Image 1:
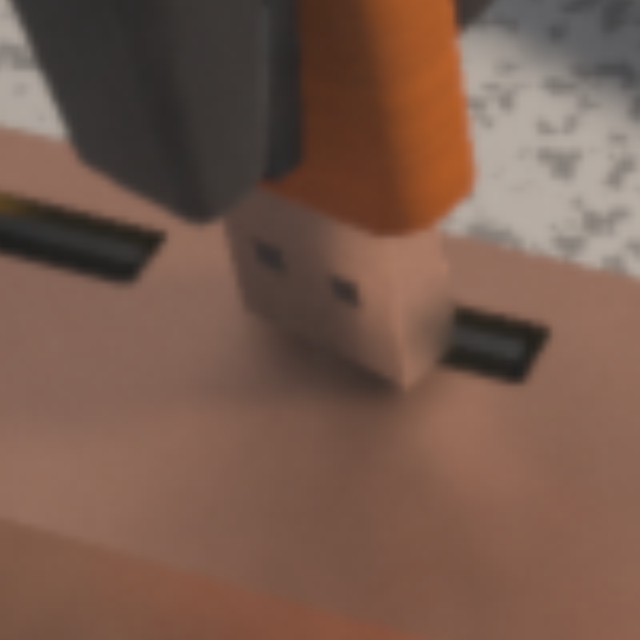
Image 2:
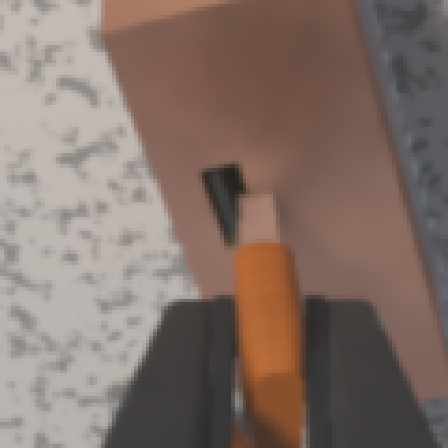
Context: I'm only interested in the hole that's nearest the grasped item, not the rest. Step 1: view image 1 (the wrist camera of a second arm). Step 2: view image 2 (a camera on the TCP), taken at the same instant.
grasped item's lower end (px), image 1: (350, 325)
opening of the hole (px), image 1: (433, 330)
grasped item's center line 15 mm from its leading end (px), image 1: (305, 109)
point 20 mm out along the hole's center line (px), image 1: (409, 29)
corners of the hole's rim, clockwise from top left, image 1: (348, 276), (555, 327), (522, 387), (311, 334)
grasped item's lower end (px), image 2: (254, 231)
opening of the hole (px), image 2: (232, 206)
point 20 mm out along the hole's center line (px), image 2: (236, 311)
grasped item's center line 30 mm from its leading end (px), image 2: (277, 405)
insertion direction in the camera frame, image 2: [-0.05, -0.60, 0.80]
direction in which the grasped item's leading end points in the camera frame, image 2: [-0.09, -0.64, 0.77]
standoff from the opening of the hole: 0.5 mm
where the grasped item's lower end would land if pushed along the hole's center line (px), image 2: (254, 229)
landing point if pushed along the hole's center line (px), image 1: (350, 332)

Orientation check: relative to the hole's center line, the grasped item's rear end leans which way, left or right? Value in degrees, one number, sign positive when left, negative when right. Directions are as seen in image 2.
-3

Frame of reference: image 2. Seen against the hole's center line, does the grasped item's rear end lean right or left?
right

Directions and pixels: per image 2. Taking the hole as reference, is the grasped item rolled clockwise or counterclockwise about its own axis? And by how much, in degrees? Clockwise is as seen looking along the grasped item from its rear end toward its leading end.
clockwise, 15°

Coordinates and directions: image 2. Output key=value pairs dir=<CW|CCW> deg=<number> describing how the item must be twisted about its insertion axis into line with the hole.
dir=CCW deg=15

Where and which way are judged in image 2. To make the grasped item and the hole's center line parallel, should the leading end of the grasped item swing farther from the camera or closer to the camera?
farther

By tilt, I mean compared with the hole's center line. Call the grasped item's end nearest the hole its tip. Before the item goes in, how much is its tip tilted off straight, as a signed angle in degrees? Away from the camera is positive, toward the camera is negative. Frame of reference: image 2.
-3°

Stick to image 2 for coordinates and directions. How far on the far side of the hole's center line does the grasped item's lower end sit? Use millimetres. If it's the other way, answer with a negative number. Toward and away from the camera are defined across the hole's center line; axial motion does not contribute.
3.8

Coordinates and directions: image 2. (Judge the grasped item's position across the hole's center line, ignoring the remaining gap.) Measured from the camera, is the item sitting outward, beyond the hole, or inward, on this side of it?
Outward
